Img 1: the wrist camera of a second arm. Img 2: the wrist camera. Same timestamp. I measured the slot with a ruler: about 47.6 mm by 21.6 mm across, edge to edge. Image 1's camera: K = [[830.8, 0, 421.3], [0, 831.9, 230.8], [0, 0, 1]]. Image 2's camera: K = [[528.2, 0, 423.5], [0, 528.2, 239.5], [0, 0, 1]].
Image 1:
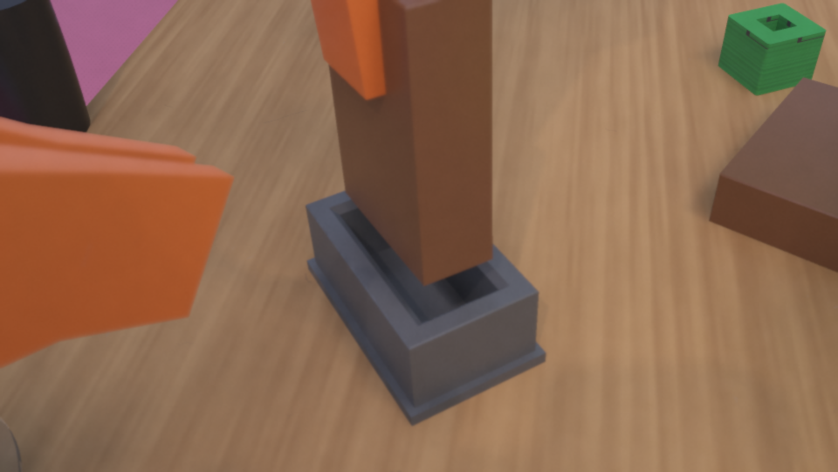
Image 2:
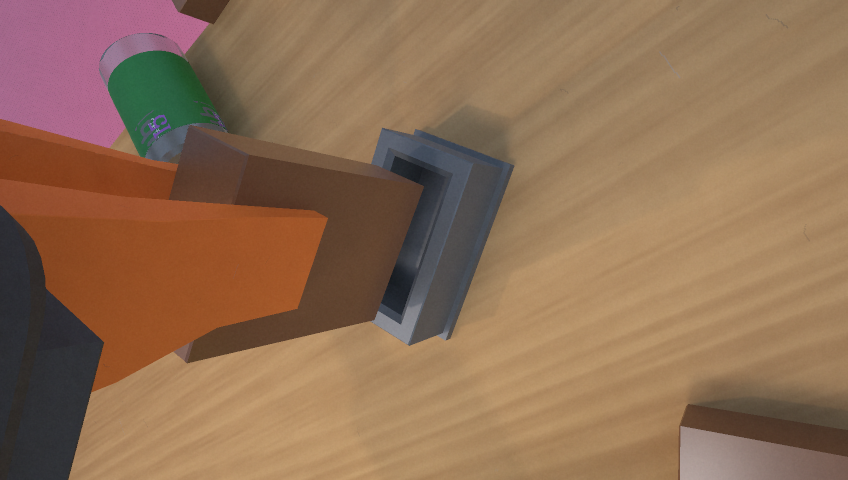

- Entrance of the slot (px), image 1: (413, 244)
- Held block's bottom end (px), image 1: (414, 225)
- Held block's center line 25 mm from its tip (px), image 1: (408, 139)
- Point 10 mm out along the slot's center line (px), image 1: (411, 214)
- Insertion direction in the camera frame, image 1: [0.05, 0.75, 0.65]
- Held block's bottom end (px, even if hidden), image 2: (376, 242)
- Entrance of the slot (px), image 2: (394, 236)
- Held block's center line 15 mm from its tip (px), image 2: (346, 243)
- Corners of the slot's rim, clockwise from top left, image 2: (391, 155), (445, 177), (398, 316), (350, 287)
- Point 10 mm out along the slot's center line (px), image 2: (376, 237)
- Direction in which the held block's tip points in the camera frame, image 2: [0.49, 0.00, 0.87]
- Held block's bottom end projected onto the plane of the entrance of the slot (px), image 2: (391, 241)
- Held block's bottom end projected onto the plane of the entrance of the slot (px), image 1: (416, 249)
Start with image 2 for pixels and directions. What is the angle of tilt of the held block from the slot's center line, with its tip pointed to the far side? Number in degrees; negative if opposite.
3
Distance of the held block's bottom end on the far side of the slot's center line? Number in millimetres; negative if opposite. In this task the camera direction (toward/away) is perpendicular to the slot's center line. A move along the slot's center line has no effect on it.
1
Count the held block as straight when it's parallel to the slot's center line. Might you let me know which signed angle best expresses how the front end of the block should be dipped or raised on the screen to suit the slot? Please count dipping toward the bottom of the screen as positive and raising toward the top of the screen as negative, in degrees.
-2°
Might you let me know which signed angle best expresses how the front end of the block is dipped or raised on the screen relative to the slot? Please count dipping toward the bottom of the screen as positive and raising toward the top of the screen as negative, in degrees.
+2°
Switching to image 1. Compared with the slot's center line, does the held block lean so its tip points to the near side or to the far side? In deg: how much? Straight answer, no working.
4 deg to the near side
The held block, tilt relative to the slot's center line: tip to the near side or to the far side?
Near side
